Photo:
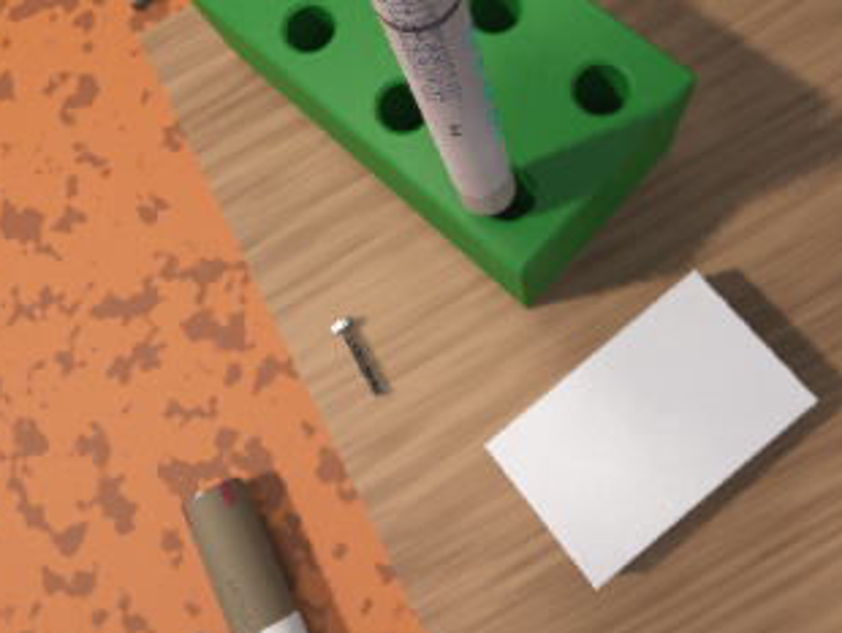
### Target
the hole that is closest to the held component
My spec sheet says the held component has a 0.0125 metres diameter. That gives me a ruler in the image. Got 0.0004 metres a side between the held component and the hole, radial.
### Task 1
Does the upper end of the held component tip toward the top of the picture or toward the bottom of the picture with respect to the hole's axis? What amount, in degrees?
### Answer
5° up
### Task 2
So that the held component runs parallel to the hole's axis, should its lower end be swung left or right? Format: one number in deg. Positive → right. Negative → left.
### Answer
-2
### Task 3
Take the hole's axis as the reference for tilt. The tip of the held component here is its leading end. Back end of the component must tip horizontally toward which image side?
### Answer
Right
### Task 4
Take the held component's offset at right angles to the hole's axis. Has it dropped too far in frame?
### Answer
Yes
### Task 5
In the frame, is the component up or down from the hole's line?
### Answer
It's down from the line in the frame.
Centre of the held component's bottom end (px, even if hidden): (487, 189)
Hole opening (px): (508, 192)
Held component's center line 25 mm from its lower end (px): (472, 148)
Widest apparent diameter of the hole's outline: 57 px
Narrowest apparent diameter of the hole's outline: 54 px
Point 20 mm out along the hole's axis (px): (503, 169)
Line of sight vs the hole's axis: 14°
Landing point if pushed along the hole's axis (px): (490, 201)
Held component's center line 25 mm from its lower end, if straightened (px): (478, 157)
